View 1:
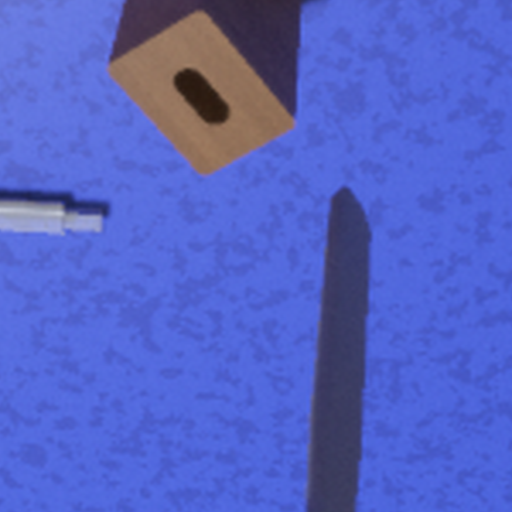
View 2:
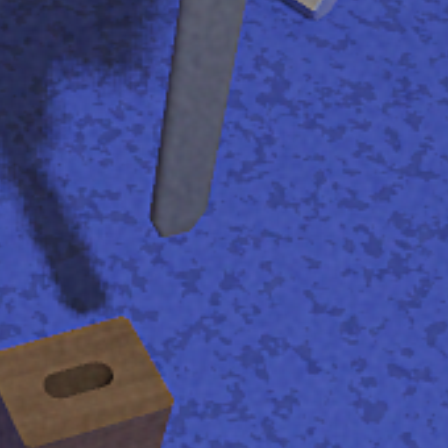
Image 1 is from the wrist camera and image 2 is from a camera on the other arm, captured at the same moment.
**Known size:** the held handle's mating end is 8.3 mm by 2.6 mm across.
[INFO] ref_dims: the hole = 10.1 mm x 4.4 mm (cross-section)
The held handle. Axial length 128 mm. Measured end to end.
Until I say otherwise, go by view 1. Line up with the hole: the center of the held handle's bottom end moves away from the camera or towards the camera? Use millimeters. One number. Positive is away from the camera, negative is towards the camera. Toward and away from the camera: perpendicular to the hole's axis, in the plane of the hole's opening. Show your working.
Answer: View 1: leading end at (351, 200), hole at (202, 97)
View 2: leading end at (175, 230), hole at (78, 380)
Let g be the gap along the axis, d the offset away from view 1's camera, and s the offset to the right in view 1
s ≈ 20.7 mm
In view 1 it looks 10.4 mm out along the axis: 0.56 g + 0.82 d - 0.08 s = 10.4
In view 2 it looks 9.0 mm across the axis (right is positive): 1.0 d + 0.09 s = 9.0
Solving: g = 11.1 mm, d = 7.1 mm
Final answer: -7.1
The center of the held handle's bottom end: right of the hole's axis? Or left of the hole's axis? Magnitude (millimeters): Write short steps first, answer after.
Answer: Leading end at (351, 200), hole at (202, 97)
Gap along the axis ≈ 11.2 mm
Pushed straight in, it lands at (351, 150)
Its miss has a component of 152.6 px right
Scale that way ≈ 7.36 px/mm
Offset = 152.6 / 7.36 = 20.7 mm
Final answer: Right, 20.7 mm
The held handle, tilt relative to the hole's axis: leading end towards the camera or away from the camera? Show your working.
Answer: If it were straight, the held handle would be seen about 38° from end-on
It's seen about 35° from end-on
Its rear end leans 38 - 35 = 3° towards the camera, so its leading end points away from the camera
Final answer: Away
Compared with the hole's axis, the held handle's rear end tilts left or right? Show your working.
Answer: Leading end at (351, 200)
50 mm back along its center line: (332, 487)
If it were straight, that would be at (354, 507)
The difference has a component of 24.4 px left
At about 9.95 px/mm, that's 24.4 / 9.95 = 2.5 mm
Its rear end leans asin(2.5 / 50) = 3° that way, so its leading end points right
Final answer: Left
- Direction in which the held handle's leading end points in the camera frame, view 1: [0.07, -0.53, 0.84]
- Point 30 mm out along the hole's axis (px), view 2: (107, 234)
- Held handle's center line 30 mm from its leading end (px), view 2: (201, 72)
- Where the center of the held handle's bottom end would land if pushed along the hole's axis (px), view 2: (162, 282)
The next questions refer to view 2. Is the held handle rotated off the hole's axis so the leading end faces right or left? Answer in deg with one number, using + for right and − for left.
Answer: 3
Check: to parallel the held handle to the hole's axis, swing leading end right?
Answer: No
